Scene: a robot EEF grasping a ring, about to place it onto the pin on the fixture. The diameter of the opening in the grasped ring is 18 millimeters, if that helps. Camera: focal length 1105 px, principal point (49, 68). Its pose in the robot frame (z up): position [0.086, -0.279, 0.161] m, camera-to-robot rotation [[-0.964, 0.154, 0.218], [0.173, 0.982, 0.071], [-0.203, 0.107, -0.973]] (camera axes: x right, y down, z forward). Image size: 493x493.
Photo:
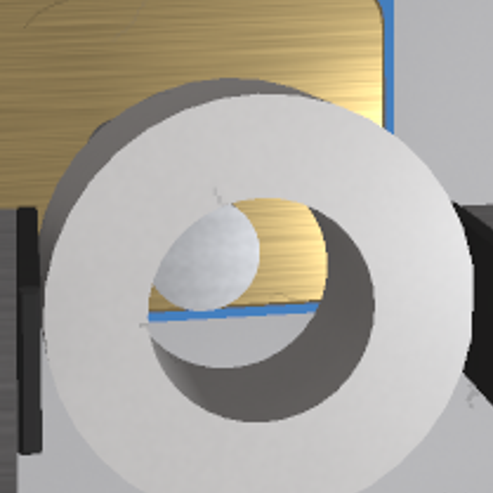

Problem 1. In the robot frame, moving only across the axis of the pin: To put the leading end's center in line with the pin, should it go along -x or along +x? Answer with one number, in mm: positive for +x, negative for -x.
+1.4
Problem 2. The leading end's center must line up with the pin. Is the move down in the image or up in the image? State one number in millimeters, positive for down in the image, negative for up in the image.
-0.7
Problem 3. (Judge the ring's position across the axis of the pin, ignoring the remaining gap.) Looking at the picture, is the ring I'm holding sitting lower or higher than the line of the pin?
lower
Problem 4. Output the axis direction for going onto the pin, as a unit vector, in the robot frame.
[0.27, -0.04, -0.96]
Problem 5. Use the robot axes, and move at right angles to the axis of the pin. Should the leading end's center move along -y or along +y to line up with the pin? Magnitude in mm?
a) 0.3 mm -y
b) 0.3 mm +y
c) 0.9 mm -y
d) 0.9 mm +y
c
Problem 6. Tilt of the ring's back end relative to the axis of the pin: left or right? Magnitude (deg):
0°
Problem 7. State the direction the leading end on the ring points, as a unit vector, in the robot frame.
[0.27, -0.04, -0.96]
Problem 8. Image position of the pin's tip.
(203, 255)
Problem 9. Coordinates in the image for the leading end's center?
(227, 269)
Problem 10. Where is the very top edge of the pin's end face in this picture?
(203, 198)
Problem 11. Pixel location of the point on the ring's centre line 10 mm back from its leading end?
(256, 304)
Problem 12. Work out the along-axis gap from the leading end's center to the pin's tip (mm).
2.6 mm
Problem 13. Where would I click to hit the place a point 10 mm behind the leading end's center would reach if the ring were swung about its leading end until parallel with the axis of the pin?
(257, 304)
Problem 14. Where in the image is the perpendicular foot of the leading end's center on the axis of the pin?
(209, 262)
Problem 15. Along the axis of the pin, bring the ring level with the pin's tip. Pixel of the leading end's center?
(220, 261)
